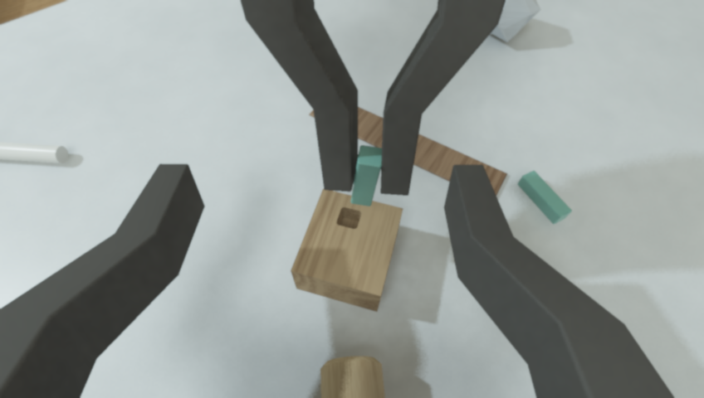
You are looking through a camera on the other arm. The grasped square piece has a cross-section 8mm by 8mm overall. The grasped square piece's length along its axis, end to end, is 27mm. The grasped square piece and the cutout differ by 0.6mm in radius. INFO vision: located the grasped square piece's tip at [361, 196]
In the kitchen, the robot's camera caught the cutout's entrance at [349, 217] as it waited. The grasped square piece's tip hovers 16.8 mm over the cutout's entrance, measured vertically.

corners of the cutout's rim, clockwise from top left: [341, 206], [362, 211], [356, 229], [335, 224]
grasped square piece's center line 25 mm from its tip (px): [370, 158]

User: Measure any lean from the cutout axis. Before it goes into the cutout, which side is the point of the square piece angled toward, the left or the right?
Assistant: It's angled toward the left.

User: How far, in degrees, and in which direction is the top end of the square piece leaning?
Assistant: 5° to the right
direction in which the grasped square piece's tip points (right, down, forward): [-0.09, 0.51, 0.86]
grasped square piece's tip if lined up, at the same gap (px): [349, 196]

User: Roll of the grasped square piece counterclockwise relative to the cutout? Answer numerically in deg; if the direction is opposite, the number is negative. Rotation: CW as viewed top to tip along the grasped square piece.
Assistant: +9

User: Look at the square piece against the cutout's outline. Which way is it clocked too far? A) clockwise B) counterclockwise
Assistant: B
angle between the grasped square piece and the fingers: 26 degrees
